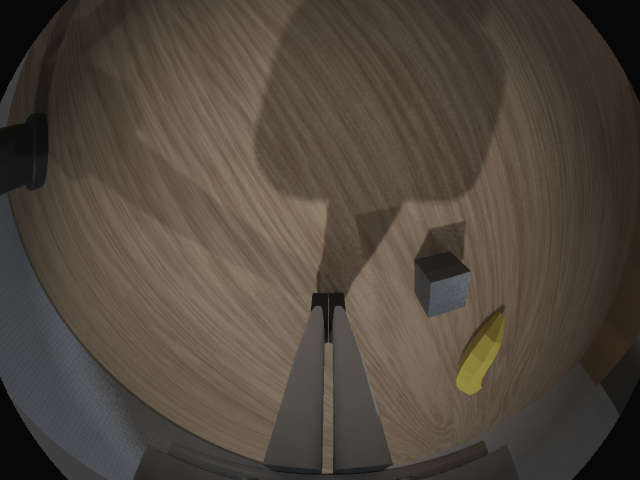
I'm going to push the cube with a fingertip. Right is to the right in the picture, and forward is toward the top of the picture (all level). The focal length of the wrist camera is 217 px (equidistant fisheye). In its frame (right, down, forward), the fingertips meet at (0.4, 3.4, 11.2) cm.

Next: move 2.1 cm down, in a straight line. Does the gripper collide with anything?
Yes.

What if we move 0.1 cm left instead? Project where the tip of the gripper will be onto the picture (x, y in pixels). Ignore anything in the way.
(326, 304)

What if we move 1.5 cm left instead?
(300, 304)

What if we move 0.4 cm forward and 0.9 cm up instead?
(328, 308)
